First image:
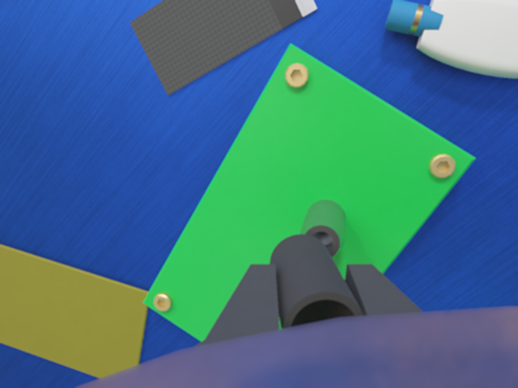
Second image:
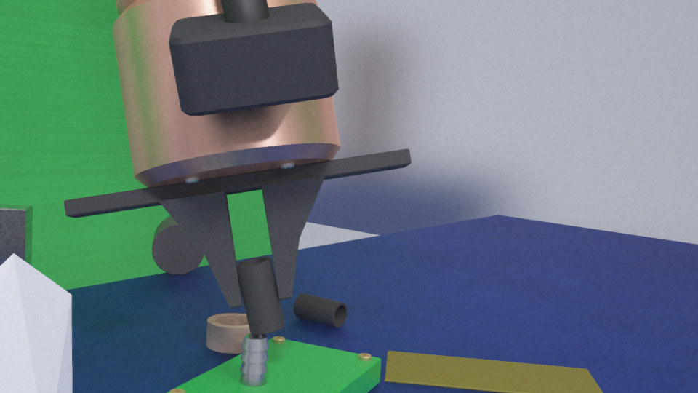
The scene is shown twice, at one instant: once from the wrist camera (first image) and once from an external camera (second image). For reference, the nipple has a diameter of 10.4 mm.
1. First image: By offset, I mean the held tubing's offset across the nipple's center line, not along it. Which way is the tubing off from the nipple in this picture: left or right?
left

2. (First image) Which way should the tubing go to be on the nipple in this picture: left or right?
right

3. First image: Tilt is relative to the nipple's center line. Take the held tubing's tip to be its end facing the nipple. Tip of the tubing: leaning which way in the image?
Left

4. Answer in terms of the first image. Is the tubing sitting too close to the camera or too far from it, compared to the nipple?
Too far

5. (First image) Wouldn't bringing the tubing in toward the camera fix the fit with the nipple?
Yes

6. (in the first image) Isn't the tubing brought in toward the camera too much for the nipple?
No
